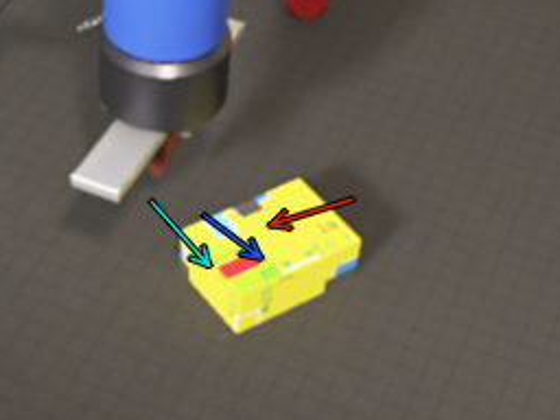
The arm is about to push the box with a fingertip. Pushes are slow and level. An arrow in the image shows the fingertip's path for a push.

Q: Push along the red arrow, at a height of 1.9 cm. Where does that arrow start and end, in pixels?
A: From [352, 199] to [270, 224]

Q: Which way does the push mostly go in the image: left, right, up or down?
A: left

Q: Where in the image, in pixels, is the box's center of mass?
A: [268, 254]

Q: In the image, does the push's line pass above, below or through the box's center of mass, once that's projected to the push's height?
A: Above it

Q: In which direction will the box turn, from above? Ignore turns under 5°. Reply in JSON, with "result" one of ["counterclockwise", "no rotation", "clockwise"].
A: {"result": "counterclockwise"}
